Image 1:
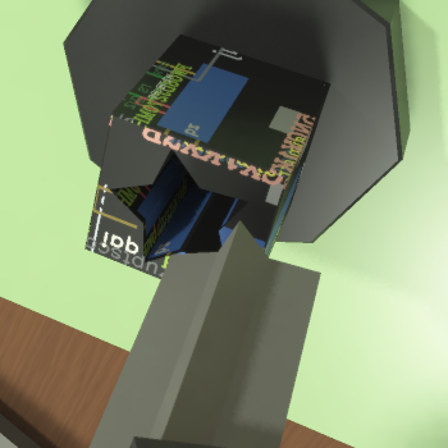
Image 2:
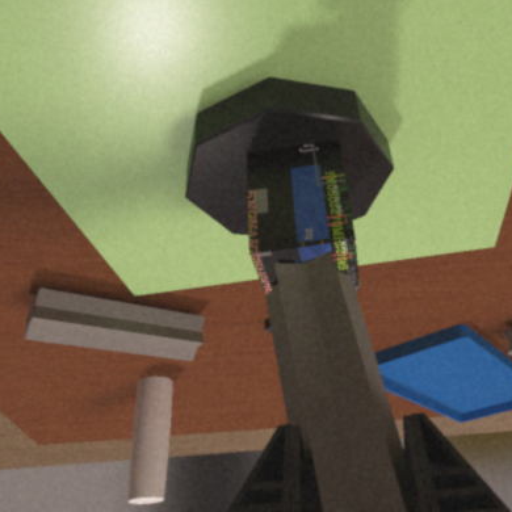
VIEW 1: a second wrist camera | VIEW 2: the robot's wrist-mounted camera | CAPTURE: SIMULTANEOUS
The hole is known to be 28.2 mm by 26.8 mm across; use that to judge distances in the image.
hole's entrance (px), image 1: (179, 216)
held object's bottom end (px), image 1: (246, 279)
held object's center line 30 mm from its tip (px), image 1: (204, 410)
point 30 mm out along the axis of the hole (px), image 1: (123, 308)
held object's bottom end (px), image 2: (306, 276)
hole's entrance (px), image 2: (308, 273)
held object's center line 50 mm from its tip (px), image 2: (347, 446)
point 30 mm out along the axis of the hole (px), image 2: (317, 360)
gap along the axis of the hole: 10.2 mm
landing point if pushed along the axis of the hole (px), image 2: (303, 247)
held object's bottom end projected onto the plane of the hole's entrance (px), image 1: (260, 248)
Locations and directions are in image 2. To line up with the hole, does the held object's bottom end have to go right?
yes
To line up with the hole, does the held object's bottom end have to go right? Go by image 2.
yes
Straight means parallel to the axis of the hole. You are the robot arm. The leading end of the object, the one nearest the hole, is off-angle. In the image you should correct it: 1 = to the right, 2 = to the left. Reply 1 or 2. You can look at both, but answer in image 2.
1
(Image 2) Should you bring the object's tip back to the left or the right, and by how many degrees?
The right, 6.8°
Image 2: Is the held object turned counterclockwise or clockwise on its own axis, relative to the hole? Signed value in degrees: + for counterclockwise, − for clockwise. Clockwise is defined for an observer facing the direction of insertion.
-1.5
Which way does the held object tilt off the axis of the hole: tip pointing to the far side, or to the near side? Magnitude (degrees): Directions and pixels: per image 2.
far side, 4.1 degrees
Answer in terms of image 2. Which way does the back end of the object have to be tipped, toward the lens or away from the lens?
Away from the lens
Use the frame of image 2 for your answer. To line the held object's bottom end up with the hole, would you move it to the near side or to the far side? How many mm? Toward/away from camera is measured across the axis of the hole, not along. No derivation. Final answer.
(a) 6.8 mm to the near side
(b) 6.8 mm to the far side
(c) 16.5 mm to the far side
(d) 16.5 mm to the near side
c
